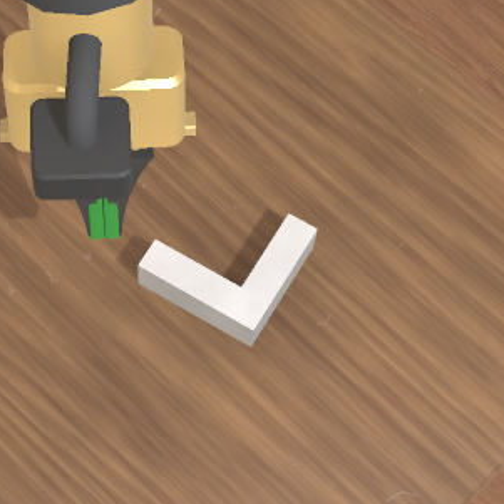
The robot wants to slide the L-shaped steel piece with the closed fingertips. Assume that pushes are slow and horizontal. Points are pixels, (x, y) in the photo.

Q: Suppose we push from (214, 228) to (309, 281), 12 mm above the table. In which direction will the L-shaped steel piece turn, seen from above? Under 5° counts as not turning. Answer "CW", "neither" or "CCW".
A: CW
